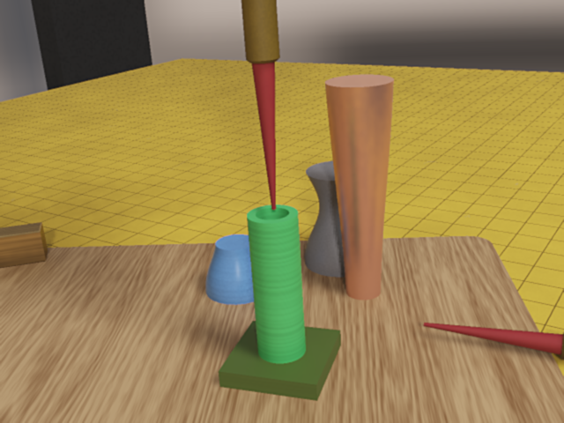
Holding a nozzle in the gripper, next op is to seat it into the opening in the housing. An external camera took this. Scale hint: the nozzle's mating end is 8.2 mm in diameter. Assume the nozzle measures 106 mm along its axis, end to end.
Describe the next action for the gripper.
It's lined up and straight, so push it straight in.
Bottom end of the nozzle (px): (273, 208)
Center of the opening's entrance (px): (272, 213)
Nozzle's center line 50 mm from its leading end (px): (264, 74)
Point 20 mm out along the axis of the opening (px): (268, 162)
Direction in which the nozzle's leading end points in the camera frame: [0.06, 0.93, 0.36]
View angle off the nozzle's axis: 69°
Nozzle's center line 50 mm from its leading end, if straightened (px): (264, 74)
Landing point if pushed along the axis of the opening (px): (274, 212)
